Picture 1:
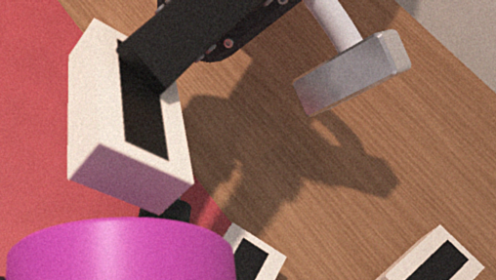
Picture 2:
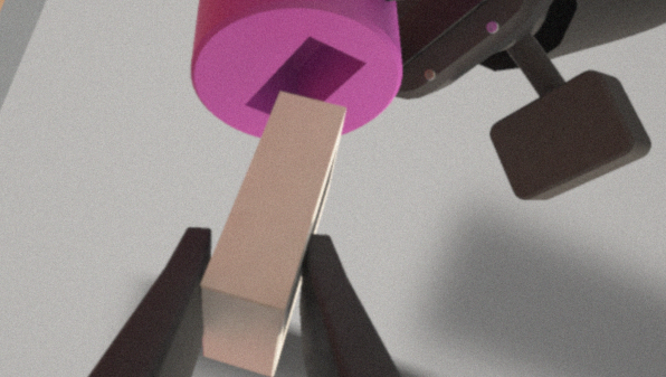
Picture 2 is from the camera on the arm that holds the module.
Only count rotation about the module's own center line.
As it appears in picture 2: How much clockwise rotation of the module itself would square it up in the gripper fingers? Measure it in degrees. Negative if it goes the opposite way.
-1
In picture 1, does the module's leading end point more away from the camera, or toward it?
Toward
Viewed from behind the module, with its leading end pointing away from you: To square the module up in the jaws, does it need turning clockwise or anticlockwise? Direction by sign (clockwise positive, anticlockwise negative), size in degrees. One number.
-1
